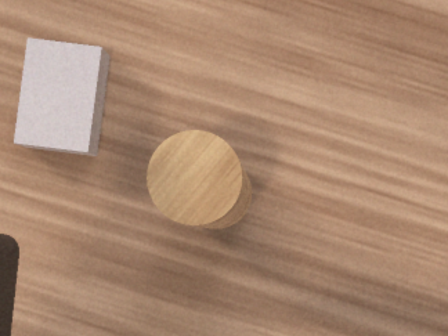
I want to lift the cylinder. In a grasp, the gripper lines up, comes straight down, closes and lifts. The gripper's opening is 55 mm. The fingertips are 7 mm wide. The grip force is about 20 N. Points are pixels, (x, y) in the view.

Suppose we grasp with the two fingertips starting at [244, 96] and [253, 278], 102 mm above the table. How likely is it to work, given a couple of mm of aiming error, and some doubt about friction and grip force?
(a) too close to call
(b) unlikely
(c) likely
b
